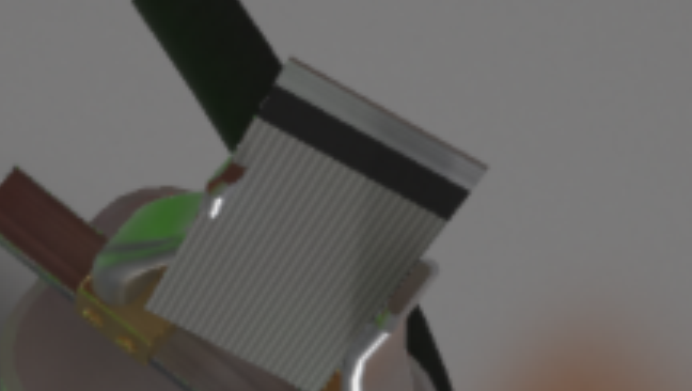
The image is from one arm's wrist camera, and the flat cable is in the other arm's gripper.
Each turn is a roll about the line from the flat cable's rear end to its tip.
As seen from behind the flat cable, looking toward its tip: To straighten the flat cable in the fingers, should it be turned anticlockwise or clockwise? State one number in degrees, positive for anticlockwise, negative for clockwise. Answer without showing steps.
14
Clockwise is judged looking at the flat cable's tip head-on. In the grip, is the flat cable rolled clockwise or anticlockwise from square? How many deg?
Anticlockwise, 14°
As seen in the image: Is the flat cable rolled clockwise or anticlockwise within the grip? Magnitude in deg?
Anticlockwise, 14°
